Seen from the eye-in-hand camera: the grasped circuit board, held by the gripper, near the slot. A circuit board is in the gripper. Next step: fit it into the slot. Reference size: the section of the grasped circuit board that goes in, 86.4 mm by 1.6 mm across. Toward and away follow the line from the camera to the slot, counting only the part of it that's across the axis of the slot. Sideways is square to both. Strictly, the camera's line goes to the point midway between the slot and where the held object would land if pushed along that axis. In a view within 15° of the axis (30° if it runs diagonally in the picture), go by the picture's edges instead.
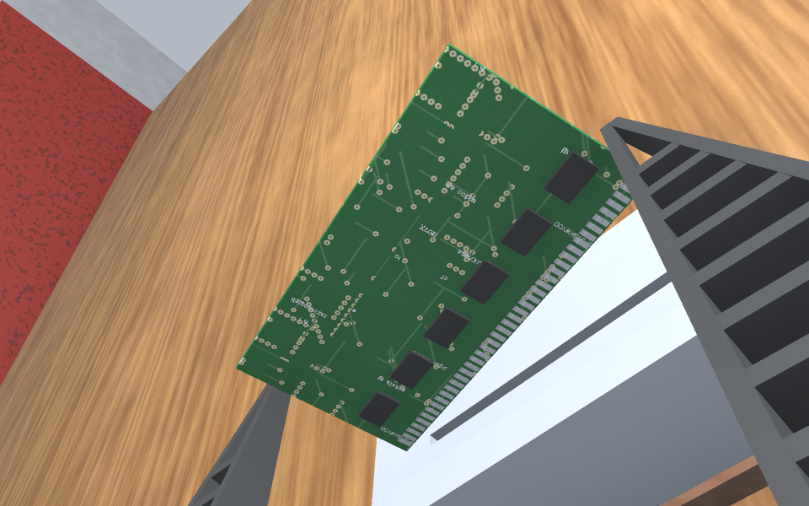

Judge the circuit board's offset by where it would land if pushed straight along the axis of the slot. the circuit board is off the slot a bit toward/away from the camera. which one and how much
away, 2.0 mm
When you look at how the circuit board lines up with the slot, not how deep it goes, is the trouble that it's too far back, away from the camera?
Yes
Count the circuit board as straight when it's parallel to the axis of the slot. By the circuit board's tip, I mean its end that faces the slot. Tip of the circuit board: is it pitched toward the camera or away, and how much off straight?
Toward, 6°
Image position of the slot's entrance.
x=575, y=340
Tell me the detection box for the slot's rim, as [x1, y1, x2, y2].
[430, 213, 758, 445]
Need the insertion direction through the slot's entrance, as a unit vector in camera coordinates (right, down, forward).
[0.70, 0.62, 0.35]
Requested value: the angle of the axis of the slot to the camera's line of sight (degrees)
55
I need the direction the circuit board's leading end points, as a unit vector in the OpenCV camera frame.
[0.85, 0.48, 0.24]
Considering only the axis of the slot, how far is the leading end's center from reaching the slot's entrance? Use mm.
12.0 mm
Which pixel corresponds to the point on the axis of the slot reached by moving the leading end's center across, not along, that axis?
x=540, y=308
